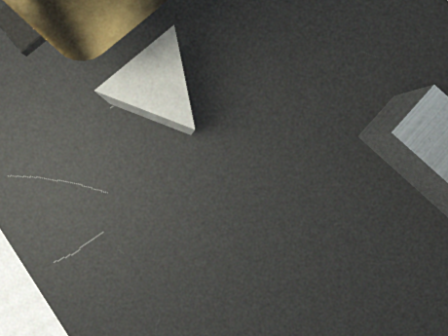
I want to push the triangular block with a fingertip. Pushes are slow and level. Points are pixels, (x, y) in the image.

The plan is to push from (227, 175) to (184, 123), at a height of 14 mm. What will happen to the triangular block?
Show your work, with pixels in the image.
In the image, it goes mostly up.
The center of mass is at (156, 89).
The push's line passes through the center of mass.
Pushing up, through the center of mass, slides it with almost no turn.
Answer: It slides along with almost no turn.
